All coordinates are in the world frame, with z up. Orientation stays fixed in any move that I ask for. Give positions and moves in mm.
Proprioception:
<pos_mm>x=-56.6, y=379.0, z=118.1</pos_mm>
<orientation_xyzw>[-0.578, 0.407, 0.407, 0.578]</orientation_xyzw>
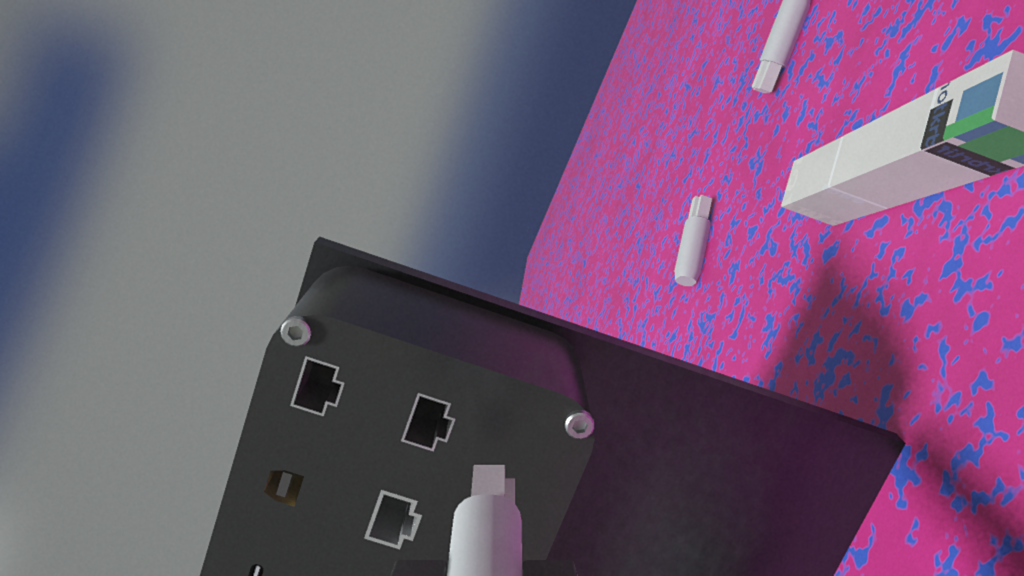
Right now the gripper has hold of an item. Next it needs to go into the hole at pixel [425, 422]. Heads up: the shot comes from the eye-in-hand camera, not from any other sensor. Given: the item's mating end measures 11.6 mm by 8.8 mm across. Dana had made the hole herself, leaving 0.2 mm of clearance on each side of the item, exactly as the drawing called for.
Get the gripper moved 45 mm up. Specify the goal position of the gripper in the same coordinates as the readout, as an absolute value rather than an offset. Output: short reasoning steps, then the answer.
Now at x=-56.6, y=379.0, z=118.1
Move by x=0.0, y=0.0, z=45.0
x: -56.6 + 0.0 = -56.6
y: 379.0 + 0.0 = 379.0
z: 118.1 + 45.0 = 163.1
Answer: x=-56.6, y=379.0, z=163.1
